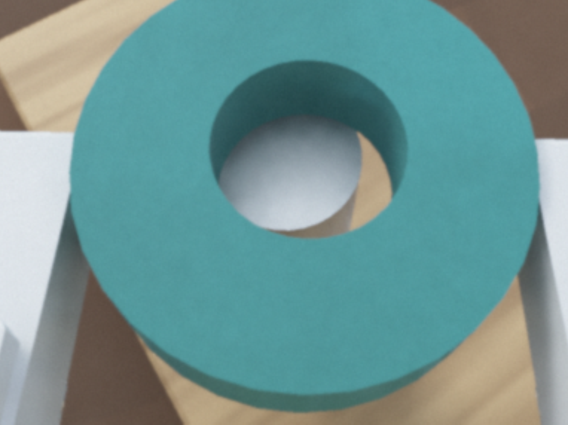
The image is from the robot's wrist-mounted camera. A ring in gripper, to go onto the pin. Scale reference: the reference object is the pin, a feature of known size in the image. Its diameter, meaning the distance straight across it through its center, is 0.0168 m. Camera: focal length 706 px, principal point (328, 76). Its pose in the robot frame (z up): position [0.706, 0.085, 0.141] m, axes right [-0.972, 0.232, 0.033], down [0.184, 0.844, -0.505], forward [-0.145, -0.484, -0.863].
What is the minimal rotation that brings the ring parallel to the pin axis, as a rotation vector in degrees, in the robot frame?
[-2, 2, 0]
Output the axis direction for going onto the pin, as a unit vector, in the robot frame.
[0.00, 0.00, -1.00]
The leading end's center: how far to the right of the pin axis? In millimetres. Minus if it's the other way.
2.0
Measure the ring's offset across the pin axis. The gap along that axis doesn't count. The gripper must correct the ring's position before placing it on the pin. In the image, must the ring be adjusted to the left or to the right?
To the left
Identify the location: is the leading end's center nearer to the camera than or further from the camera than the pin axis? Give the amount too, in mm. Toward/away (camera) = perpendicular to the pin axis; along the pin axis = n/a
4.5 mm nearer
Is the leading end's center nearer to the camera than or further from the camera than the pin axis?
Nearer
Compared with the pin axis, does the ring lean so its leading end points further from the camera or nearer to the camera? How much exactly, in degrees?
1.9° nearer
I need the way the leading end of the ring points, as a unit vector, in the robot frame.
[0.04, 0.03, -1.00]
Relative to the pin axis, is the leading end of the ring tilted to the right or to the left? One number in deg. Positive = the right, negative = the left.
-1.8
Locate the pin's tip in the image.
(285, 155)
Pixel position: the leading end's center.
(305, 190)
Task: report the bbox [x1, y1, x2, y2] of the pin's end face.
[209, 88, 362, 229]
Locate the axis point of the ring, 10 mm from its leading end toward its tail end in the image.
(308, 147)
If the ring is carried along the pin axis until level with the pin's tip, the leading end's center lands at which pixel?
(305, 194)
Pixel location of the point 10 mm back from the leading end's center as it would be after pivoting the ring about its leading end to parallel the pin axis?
(305, 150)
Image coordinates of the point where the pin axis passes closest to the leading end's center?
(285, 151)
